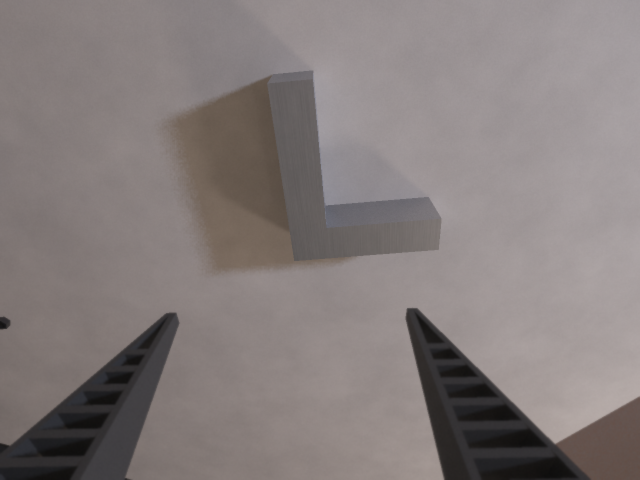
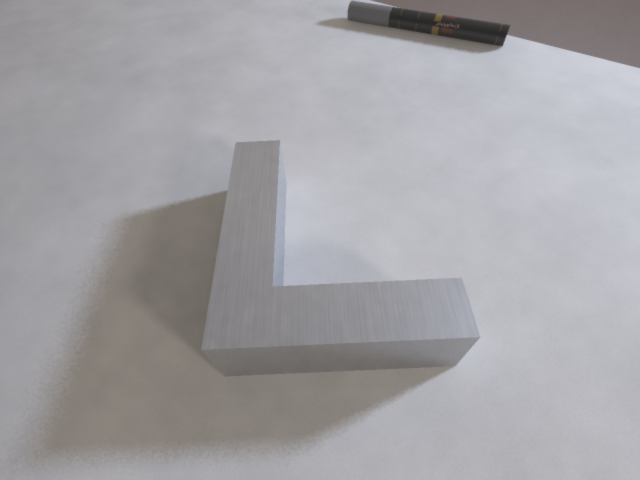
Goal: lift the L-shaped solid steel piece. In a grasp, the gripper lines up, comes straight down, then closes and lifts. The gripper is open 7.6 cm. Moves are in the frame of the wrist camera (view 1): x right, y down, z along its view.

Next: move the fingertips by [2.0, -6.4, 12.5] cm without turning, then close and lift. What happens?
It's held firmly, and lifts cleanly.

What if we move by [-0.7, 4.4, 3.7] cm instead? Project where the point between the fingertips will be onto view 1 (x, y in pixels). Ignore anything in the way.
[281, 399]

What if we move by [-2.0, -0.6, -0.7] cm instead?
[227, 301]
